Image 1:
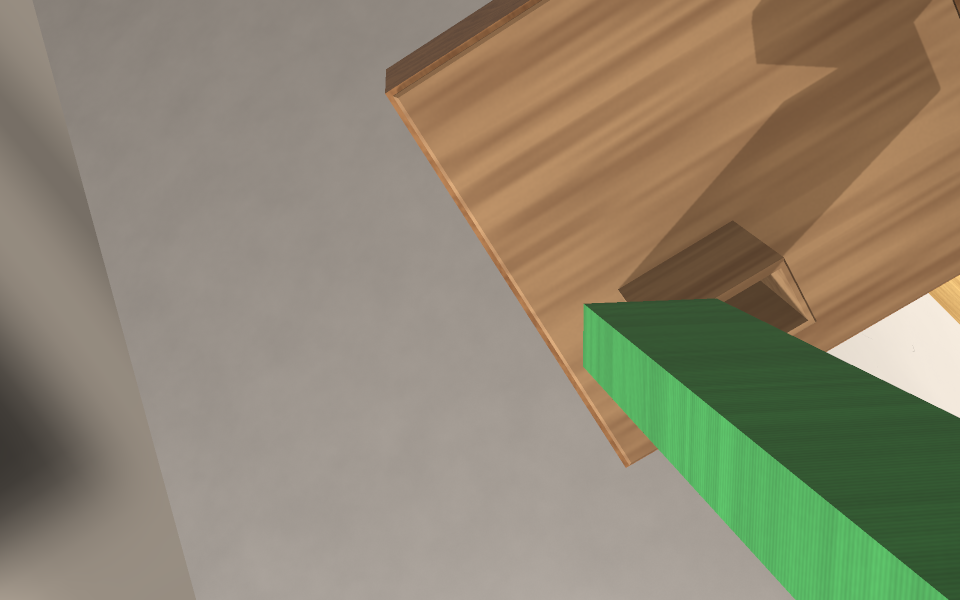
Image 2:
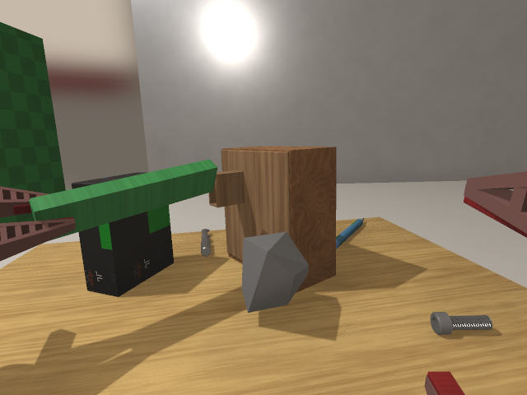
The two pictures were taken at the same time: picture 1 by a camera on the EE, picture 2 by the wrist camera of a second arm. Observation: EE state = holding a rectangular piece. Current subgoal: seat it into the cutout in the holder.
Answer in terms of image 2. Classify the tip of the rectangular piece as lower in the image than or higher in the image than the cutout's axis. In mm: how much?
Higher, 11.9 mm
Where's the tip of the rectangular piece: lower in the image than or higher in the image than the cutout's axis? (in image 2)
Higher
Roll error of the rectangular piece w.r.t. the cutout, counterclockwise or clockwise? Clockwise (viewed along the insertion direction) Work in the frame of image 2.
Clockwise
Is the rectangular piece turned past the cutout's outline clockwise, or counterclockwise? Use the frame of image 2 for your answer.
clockwise
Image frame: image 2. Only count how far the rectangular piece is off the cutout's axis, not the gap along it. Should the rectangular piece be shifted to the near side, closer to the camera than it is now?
No
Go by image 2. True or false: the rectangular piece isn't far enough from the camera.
True
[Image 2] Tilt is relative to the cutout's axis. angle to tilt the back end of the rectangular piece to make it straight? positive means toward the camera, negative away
-5°
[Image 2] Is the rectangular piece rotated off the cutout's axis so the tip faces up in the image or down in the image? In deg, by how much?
Up, 7°
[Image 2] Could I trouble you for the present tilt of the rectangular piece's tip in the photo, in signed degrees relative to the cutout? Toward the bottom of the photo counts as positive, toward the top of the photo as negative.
-7°
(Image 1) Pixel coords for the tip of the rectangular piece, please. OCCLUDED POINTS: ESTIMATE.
(648, 331)
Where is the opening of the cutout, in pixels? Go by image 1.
(735, 329)
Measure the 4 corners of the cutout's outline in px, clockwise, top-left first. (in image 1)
(661, 338), (781, 268), (808, 320), (691, 388)
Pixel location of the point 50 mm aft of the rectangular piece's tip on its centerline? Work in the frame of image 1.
(770, 419)
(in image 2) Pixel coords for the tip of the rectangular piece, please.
(212, 175)
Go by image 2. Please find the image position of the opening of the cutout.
(212, 190)
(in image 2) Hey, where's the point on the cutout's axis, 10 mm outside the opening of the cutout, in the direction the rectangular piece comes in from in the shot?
(200, 191)
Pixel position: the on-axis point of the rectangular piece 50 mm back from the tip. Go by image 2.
(150, 191)
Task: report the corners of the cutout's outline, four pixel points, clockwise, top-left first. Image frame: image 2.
(207, 175), (214, 176), (216, 206), (209, 203)
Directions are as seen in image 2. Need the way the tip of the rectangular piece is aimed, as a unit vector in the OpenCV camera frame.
[0.72, -0.25, 0.65]
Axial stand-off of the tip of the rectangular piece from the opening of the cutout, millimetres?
4.6 mm
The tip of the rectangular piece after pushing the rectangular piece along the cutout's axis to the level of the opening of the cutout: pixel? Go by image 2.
(217, 174)
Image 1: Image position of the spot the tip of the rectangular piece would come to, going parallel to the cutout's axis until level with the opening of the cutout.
(641, 322)
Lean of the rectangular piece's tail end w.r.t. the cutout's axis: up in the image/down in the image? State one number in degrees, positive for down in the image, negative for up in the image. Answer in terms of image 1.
-9
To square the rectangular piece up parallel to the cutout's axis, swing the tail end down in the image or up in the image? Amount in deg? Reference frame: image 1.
Down, 9°
